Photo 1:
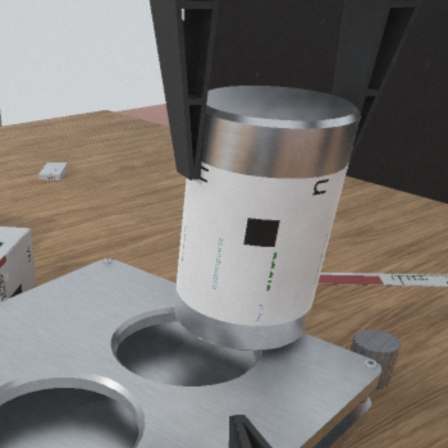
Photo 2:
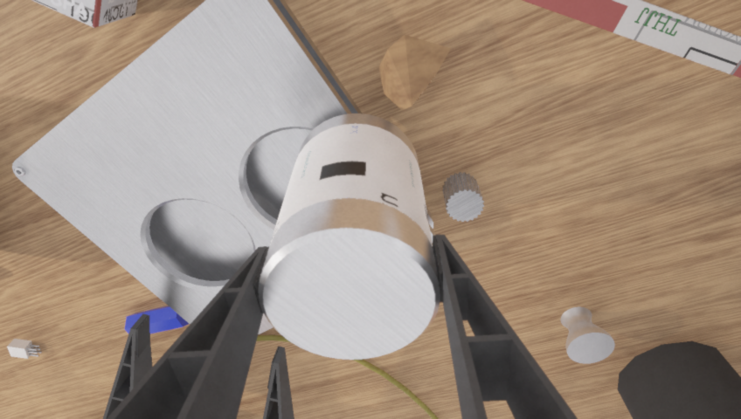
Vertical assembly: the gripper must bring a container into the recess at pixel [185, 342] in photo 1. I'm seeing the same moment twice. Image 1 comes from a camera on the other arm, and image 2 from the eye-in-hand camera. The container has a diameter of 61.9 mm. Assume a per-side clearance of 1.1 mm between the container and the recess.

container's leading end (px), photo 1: (239, 316)
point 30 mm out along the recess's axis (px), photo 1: (189, 282)
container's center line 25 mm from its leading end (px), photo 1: (247, 268)
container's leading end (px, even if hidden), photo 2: (357, 168)
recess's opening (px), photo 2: (302, 186)
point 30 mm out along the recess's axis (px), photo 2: (291, 217)
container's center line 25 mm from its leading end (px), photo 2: (356, 195)
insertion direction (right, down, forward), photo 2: [0.04, -0.53, 0.85]
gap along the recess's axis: 3 mm
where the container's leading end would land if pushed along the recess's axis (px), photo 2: (358, 166)
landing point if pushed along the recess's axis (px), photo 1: (238, 321)

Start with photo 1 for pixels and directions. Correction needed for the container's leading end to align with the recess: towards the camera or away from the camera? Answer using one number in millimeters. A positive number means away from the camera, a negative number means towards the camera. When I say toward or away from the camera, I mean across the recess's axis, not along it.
-23

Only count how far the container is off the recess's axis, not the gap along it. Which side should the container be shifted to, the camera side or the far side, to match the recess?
The camera side, 23 mm.

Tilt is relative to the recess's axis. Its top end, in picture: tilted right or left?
right

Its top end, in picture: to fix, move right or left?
left

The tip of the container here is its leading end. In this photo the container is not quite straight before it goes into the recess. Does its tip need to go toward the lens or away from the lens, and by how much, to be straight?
Toward the lens, 2°

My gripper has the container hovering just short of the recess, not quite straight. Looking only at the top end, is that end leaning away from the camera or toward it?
Toward the camera.

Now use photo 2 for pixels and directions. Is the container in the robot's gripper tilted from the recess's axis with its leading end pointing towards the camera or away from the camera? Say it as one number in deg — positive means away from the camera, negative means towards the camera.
-2

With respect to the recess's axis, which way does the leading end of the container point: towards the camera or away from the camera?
towards

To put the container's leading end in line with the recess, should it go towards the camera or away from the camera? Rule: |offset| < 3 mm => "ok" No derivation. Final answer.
away

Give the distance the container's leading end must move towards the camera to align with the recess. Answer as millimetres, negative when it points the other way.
-20
